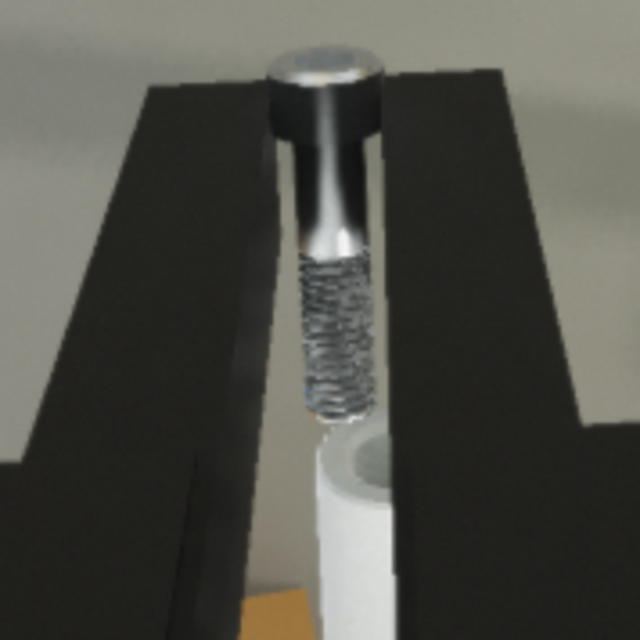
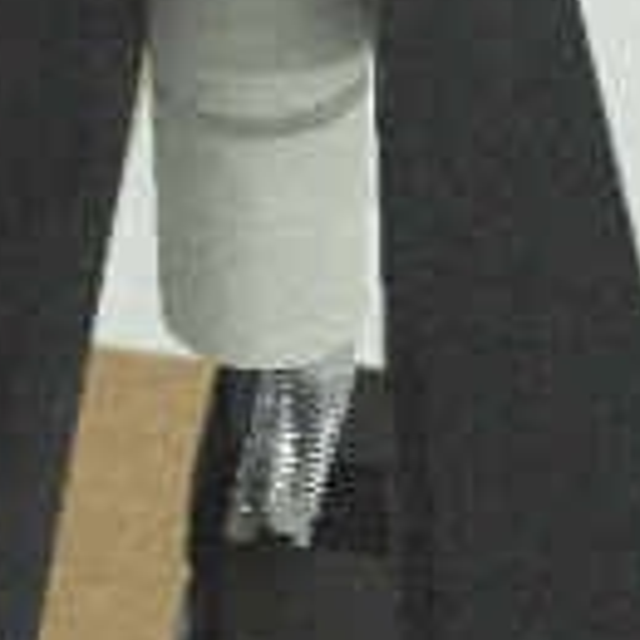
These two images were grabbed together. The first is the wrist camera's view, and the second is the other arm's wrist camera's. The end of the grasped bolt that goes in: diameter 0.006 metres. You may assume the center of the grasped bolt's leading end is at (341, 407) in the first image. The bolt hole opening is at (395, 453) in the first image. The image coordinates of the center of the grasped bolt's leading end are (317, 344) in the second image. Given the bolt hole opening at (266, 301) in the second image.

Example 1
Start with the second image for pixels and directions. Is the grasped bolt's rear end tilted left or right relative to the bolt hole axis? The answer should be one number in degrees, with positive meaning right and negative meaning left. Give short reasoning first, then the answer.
Tip at (317, 344)
10 mm back along its center line: (288, 455)
If it were straight, that would be at (318, 459)
The difference has a component of 30.6 px left
At about 14.88 px/mm, that's 30.6 / 14.88 = 2.1 mm
Its rear end leans asin(2.1 / 10) = 12° that way, so its tip points right
So: -12

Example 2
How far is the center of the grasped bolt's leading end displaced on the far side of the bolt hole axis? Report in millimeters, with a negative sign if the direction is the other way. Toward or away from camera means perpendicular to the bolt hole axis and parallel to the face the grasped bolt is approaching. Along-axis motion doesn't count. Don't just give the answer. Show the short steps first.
The second image: tip at (317, 344), bolt hole at (266, 301)
The first image: tip at (341, 407), bolt hole at (395, 453)
Let g be the gap along the axis, d the offset away from the second image's camera, and s the offset to the right in the second image
s ≈ 3.2 mm
In the second image it looks 2.9 mm out along the axis: 0.77 g - 0.64 d + 0.01 s = 2.9
In the first image it looks -4.3 mm across the axis (right is positive): -1.0 d - 0.02 s = -4.3
Solving: g = 7.2 mm, d = 4.2 mm
So: 4.2

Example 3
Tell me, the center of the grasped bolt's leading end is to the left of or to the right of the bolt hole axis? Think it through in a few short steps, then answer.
Tip at (317, 344), bolt hole at (266, 301)
Gap along the axis ≈ 7.3 mm
Pushed straight in, it lands at (316, 256)
Its miss has a component of 50.4 px right
Scale that way ≈ 15.68 px/mm
Offset = 50.4 / 15.68 = 3.2 mm
So: Right

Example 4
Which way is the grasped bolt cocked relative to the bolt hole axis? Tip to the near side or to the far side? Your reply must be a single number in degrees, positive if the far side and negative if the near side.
-1
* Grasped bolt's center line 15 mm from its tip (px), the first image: (333, 233)
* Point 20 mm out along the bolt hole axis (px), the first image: (390, 251)
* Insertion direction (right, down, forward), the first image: [-0.01, 0.91, 0.41]
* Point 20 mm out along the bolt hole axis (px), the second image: (272, 537)
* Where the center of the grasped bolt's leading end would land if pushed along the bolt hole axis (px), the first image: (344, 479)
